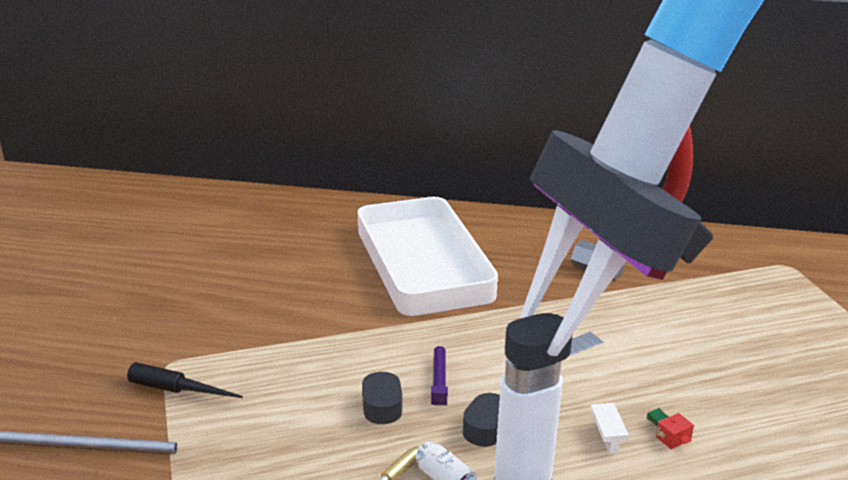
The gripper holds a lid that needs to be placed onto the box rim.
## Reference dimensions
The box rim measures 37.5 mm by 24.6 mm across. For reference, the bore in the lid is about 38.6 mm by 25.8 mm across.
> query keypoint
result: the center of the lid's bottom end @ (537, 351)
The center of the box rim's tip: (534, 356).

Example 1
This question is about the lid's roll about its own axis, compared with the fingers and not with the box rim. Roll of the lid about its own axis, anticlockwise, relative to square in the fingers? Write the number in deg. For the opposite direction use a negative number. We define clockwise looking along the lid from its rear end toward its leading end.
0
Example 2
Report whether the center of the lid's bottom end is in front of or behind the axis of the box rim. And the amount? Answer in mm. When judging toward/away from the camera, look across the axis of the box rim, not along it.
in front, 7.1 mm
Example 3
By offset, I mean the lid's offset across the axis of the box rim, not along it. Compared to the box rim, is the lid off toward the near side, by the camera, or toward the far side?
Toward the near side, 7.1 mm.
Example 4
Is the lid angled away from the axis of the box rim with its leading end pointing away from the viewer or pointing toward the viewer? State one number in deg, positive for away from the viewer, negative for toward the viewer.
0
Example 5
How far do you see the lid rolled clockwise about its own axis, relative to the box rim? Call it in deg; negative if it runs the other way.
0
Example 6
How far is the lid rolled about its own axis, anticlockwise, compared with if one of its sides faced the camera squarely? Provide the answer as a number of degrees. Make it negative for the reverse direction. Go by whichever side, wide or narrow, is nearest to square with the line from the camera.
+34
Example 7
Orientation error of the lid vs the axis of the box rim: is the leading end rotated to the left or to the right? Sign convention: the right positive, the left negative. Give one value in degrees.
0
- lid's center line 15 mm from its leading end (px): (539, 332)
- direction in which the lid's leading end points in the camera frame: [-0.01, 0.87, 0.50]
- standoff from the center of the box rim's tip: 9.4 mm
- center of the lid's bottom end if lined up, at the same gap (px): (535, 344)
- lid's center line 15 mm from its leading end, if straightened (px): (539, 332)
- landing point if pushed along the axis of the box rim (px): (536, 363)
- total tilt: 0 degrees
